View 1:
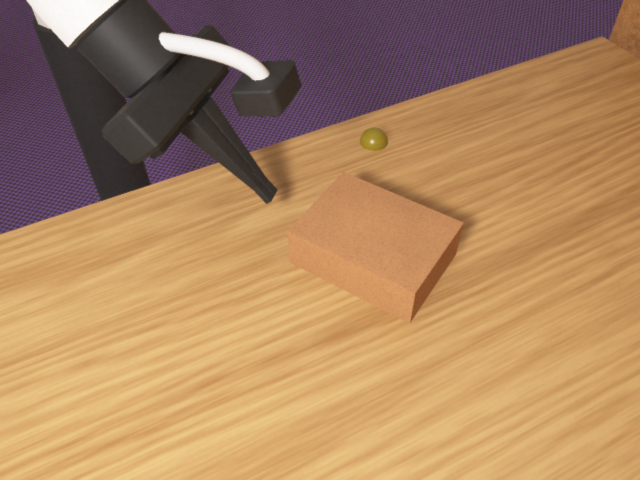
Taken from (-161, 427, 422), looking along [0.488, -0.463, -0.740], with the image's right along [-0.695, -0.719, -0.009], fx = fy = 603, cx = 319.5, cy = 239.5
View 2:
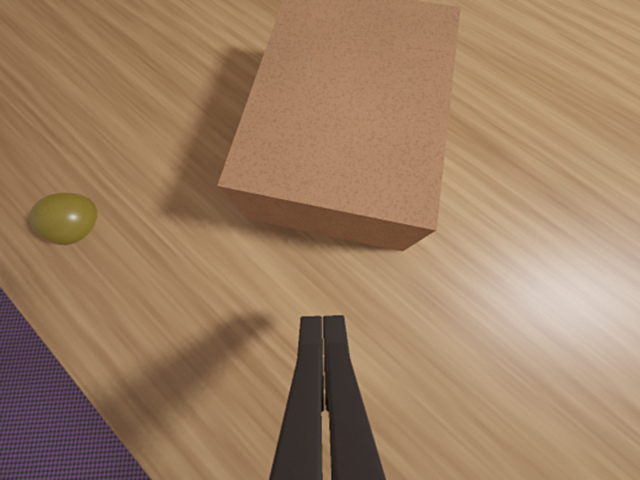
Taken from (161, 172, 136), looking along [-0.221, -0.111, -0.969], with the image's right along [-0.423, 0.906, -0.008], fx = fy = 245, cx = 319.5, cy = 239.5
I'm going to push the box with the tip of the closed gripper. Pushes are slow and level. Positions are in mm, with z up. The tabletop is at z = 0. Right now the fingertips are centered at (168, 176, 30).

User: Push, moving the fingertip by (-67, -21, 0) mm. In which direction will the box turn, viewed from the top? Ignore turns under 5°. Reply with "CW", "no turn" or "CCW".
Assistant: no turn
